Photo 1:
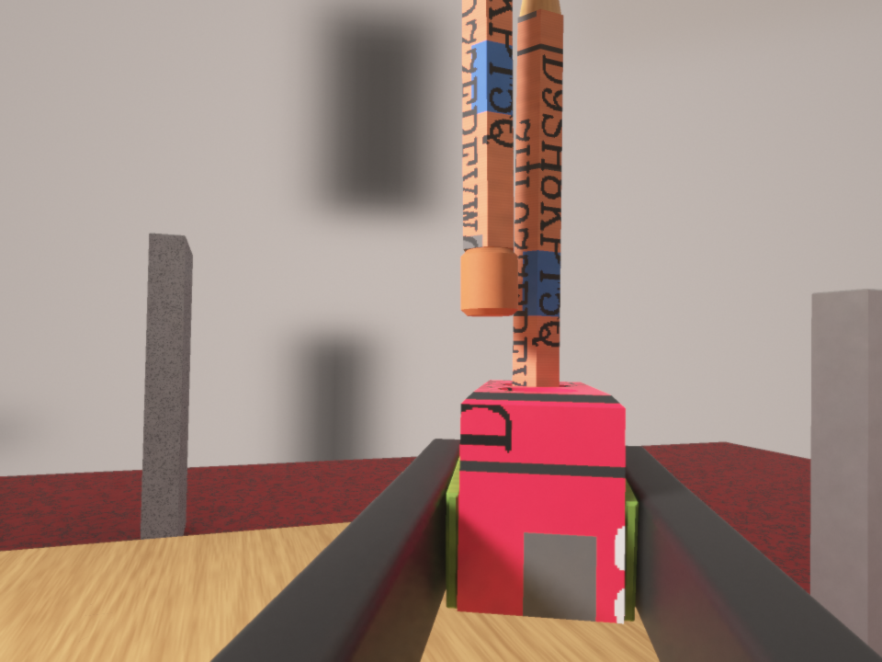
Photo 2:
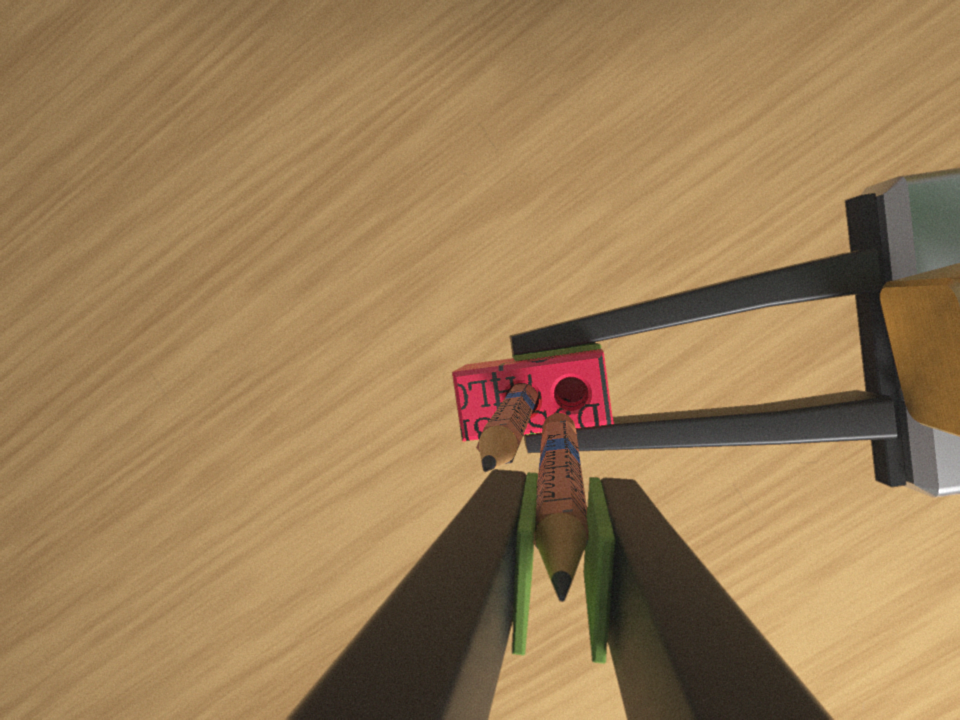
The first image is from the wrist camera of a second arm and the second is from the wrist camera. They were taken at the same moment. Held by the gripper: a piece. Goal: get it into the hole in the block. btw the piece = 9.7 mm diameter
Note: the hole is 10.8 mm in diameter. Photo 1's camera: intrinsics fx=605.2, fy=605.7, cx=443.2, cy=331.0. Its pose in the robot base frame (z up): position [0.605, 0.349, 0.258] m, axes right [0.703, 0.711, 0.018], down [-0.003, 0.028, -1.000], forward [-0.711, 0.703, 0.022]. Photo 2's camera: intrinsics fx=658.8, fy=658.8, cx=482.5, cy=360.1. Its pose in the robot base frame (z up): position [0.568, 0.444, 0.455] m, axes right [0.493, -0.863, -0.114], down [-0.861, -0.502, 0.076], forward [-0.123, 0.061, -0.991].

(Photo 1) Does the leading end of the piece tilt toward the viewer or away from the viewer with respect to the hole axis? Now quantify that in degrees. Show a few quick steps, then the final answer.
Leading end at (489, 315)
50 mm back along its center line: (487, 22)
If it were straight, that would be at (494, 25)
The difference has a component of 2.8 px toward the viewer
At about 3.19 px/mm, that's 2.8 / 3.19 = 0.9 mm
Its rear end leans asin(0.9 / 50) = 1° that way, so its leading end points away from the viewer
Answer: 1° away
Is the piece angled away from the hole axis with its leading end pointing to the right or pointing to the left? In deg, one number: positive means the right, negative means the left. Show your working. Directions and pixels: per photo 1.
Leading end at (489, 315)
50 mm back along its center line: (487, 22)
If it were straight, that would be at (494, 25)
The difference has a component of 6.2 px to the left
At about 5.86 px/mm, that's 6.2 / 5.86 = 1.1 mm
Its rear end leans asin(1.1 / 50) = 1° that way, so its leading end points to the right
Answer: 1
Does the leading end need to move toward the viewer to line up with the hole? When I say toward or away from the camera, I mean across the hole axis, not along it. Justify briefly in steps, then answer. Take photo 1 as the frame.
Leading end at (489, 315), hole at (537, 389)
Gap along the axis ≈ 12.0 mm
Pushed straight in, it lands at (488, 386)
Its miss has a component of 1.5 px away from the viewer
Scale that way ≈ 0.32 px/mm
Offset = 1.5 / 0.32 = 4.7 mm
Answer: Yes
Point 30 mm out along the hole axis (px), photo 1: (540, 202)
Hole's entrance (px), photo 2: (571, 394)
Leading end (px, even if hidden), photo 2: (558, 428)
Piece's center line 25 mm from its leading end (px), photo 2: (559, 447)
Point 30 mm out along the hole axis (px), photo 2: (571, 408)
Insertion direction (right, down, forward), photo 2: [0.13, -0.08, 0.99]
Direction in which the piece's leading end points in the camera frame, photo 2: [0.11, -0.10, 0.99]
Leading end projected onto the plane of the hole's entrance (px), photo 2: (559, 421)
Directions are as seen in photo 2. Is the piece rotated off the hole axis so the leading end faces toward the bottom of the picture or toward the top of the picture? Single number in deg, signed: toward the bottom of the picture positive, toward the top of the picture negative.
-1
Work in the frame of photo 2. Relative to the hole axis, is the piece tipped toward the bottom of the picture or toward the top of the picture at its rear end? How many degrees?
1° down
